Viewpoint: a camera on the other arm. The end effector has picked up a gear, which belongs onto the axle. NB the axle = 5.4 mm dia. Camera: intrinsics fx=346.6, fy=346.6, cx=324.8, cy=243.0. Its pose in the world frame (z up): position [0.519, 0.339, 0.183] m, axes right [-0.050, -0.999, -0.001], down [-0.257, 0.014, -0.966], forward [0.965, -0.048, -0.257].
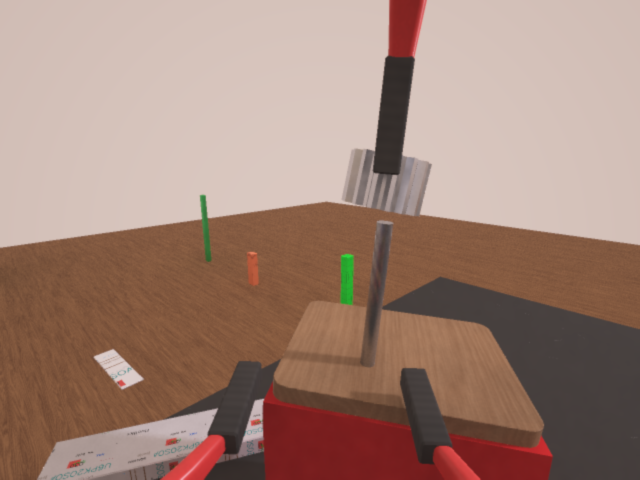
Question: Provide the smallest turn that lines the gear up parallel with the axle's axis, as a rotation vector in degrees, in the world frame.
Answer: [-7, -5, 0]
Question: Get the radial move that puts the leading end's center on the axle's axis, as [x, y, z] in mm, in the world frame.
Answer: [1.6, -2.7, -0.2]
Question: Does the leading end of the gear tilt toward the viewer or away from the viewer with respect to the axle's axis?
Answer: Toward
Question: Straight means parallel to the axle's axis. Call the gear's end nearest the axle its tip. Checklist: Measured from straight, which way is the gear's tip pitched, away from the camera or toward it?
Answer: The tip is pitched 6° toward the camera.
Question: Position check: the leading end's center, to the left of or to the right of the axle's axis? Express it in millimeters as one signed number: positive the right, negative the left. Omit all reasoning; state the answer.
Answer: -2.3
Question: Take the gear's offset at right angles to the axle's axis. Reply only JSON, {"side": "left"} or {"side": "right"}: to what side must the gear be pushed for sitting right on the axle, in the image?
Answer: {"side": "right"}
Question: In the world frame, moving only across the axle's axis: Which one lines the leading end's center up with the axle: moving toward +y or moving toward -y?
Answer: -y
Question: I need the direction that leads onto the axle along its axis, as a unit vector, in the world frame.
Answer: [0.02, 0.08, -1.00]
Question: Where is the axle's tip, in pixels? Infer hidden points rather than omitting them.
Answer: [385, 222]
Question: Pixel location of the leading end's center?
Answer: [379, 207]
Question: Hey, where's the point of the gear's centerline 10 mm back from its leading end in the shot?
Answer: [386, 176]
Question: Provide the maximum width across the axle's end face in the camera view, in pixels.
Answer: 16 px
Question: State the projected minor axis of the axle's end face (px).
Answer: 3 px
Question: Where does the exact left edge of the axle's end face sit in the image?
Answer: [376, 221]
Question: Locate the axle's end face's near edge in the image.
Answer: [385, 224]
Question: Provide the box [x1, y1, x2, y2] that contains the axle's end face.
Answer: [376, 220, 393, 224]
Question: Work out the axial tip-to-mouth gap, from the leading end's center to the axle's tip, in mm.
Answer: 4.9 mm
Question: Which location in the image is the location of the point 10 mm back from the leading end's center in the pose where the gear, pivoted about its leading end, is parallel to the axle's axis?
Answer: [383, 176]
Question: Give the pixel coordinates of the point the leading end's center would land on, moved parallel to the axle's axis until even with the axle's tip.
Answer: [377, 222]
